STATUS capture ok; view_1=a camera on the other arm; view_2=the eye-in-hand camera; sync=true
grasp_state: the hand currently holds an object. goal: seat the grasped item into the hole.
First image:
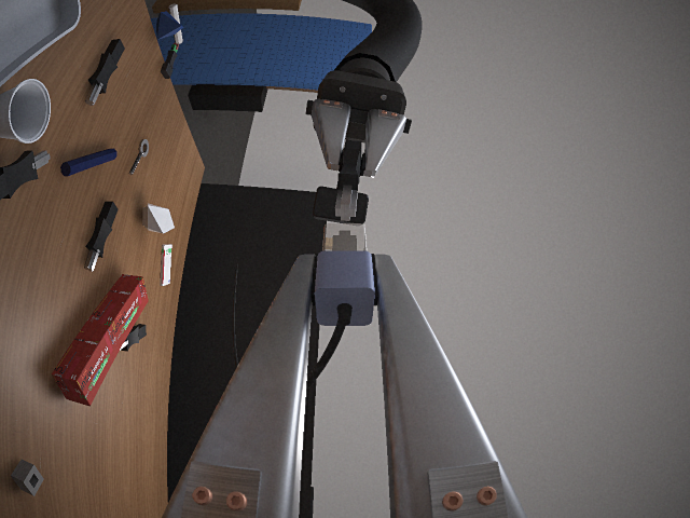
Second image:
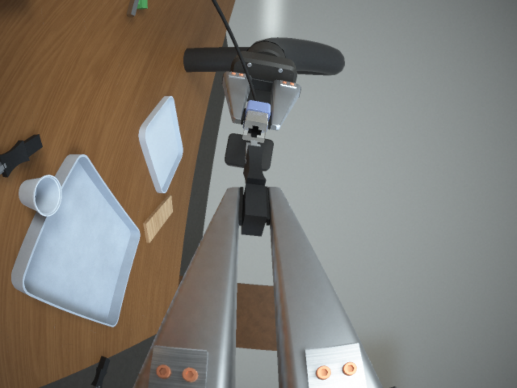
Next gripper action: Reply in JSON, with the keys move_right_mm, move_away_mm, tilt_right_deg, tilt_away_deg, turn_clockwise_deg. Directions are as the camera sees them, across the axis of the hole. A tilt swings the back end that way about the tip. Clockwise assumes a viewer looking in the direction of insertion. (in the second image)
{"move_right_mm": -0.2, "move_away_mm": -1.4, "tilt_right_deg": -4, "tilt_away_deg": 0, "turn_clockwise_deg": 0}
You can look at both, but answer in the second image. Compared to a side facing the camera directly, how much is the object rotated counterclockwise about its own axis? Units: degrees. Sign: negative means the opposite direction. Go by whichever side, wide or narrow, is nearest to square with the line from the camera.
-10
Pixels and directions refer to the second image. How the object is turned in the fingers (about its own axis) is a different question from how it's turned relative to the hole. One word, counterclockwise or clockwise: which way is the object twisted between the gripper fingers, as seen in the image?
clockwise
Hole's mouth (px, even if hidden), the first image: [344, 239]
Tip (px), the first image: [345, 212]
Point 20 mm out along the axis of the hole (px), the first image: [344, 213]
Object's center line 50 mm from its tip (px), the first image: [351, 165]
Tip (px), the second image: [253, 145]
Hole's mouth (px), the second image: [254, 131]
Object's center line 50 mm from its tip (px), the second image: [253, 196]
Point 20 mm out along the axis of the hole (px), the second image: [252, 145]
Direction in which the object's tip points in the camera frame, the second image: [-0.02, -0.67, 0.75]
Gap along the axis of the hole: 1.81 cm
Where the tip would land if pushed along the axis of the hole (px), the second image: [254, 133]
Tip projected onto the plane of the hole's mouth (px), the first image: [345, 237]
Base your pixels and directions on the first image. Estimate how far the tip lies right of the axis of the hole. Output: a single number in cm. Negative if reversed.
0.03
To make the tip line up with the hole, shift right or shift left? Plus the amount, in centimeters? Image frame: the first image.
Left, 0.03 cm
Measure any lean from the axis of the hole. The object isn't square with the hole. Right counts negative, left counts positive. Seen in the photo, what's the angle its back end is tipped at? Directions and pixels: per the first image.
-4°
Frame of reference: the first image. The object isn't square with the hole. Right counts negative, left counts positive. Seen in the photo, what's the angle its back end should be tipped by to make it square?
4°
